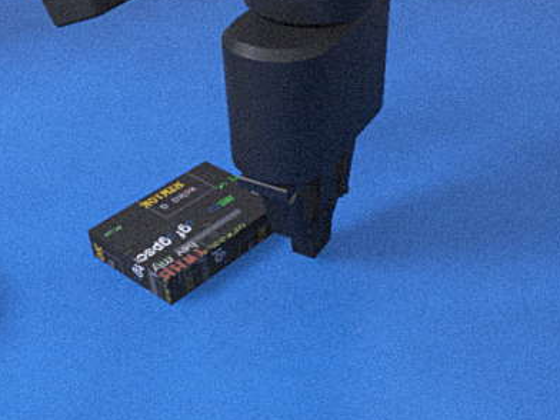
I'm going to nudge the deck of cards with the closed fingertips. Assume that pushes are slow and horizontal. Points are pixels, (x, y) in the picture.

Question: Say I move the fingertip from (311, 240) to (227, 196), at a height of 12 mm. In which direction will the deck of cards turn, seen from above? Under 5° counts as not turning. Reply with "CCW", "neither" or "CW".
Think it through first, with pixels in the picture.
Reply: In the picture, it goes mostly left.
The center of mass is at (189, 227). Projected to the push's height, it's at (188, 222).
The push's line passes above the center of mass.
Pushing left, above the center of mass, turns it counterclockwise.
Answer: CCW
